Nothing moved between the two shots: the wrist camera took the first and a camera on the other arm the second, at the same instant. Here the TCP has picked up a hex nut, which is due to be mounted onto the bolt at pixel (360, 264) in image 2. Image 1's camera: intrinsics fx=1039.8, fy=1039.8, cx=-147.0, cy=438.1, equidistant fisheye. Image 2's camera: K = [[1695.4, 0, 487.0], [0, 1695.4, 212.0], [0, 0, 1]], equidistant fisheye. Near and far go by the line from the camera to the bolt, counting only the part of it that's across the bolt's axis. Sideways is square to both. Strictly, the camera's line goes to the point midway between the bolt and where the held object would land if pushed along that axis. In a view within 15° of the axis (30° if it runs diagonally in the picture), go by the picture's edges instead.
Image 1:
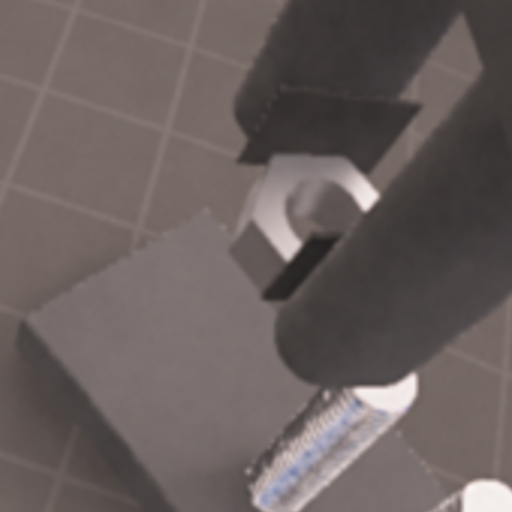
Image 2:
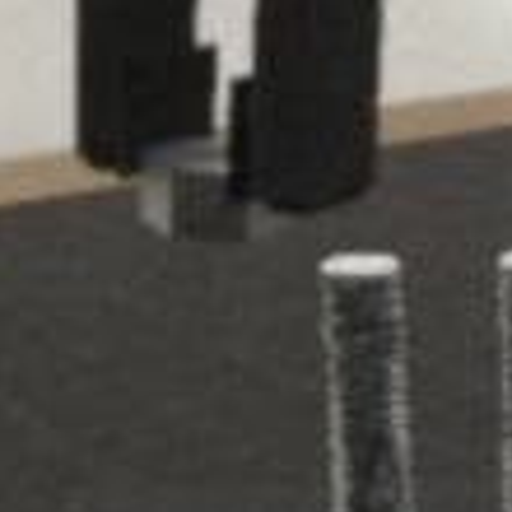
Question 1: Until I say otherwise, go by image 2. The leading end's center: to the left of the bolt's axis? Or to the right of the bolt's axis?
left
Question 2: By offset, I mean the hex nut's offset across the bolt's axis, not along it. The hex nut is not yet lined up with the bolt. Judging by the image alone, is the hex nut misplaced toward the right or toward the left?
Toward the left
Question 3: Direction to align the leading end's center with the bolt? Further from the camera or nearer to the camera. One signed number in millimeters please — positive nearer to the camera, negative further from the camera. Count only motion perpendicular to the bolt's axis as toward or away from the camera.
-0.5
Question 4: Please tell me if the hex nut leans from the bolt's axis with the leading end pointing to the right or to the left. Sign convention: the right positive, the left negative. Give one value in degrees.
-4.6
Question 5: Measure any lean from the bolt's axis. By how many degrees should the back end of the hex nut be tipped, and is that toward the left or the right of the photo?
4.6°, toward the left.
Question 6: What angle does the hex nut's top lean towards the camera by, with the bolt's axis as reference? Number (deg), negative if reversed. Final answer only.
+3.0
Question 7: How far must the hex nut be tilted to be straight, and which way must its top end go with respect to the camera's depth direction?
3.0 degrees, top end away from the camera
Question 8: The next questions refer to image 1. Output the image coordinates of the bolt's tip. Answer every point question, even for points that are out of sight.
x=383, y=375
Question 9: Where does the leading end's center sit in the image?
x=298, y=253
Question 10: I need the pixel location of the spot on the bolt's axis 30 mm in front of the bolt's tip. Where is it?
x=507, y=238
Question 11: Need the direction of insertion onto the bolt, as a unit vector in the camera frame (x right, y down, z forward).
[0.01, 0.39, 0.92]
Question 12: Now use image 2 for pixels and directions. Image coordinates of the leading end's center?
x=218, y=223
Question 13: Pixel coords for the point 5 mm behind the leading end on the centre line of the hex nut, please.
x=218, y=183
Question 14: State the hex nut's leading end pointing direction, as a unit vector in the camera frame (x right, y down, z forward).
[-0.06, 0.97, 0.26]
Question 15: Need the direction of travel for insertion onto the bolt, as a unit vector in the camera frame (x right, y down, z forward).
[0.03, 0.98, 0.21]
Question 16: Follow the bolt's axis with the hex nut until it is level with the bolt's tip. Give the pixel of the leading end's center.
x=221, y=273
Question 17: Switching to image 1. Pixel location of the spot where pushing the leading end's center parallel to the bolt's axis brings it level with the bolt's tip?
x=281, y=280
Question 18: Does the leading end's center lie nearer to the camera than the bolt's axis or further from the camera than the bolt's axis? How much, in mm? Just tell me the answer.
1.1 mm further
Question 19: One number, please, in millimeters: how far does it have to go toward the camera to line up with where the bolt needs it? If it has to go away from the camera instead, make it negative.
+1.1 mm
